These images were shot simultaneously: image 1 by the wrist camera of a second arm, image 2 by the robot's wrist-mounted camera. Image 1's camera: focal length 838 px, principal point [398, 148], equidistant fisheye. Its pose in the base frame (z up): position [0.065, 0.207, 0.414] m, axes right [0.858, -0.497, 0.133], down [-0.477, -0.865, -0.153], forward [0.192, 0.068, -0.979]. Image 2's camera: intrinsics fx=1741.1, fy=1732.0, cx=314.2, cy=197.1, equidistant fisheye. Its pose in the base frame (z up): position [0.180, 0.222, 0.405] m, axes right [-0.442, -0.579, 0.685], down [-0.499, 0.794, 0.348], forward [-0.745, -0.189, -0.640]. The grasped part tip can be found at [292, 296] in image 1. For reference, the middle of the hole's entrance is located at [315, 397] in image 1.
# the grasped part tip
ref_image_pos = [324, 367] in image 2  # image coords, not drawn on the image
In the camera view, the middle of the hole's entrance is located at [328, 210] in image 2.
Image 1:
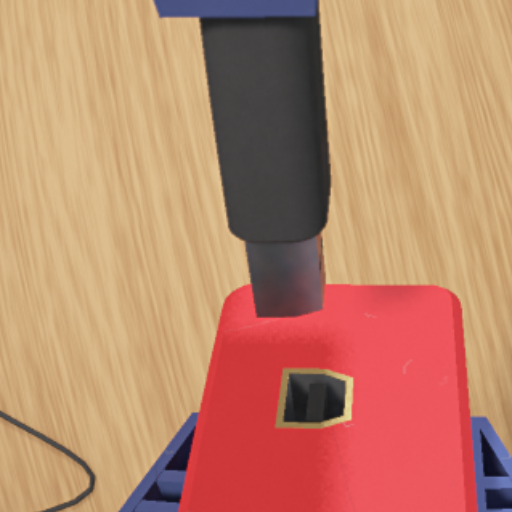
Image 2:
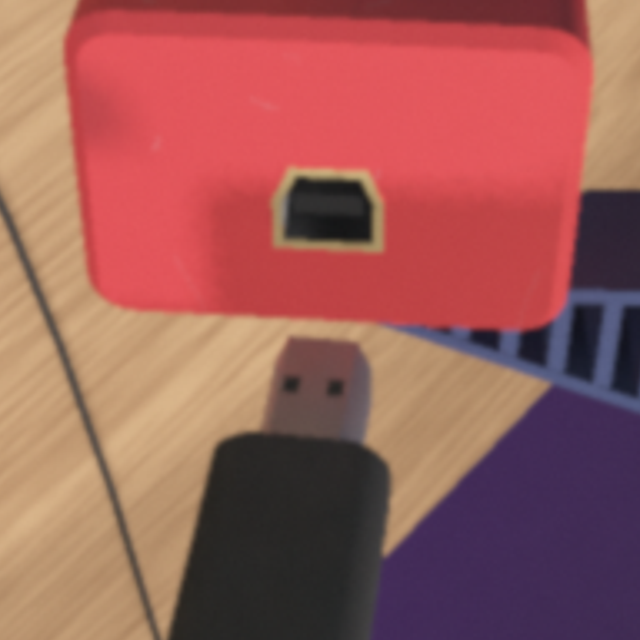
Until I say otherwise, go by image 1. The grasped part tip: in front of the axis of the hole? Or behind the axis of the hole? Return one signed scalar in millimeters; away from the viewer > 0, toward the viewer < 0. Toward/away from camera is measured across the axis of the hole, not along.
-1

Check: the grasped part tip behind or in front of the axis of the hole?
In front

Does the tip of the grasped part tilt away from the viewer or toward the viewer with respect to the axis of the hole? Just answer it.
Toward

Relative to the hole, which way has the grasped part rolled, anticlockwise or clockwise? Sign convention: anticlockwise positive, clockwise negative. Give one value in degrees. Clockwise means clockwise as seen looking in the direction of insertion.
1

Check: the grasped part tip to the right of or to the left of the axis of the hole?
Left

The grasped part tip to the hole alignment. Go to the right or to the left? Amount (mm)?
Right, 1 mm
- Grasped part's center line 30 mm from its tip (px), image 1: [265, 47]
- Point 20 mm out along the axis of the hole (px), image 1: [303, 284]
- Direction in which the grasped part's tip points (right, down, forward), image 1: [0.02, 0.87, 0.49]
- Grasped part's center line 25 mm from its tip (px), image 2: [276, 607]
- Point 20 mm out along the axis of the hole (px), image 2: [311, 363]
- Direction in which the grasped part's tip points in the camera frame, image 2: [0.14, -0.64, 0.75]
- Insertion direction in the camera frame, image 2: [0.07, -0.63, 0.77]
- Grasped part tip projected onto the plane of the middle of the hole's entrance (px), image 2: [338, 221]
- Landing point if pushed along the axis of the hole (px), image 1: [305, 403]

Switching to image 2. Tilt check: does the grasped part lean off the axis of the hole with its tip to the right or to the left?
Right

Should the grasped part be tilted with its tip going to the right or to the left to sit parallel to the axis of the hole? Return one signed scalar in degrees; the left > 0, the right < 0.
4

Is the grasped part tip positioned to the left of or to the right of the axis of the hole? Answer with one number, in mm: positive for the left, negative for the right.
-1

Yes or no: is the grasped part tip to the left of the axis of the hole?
No
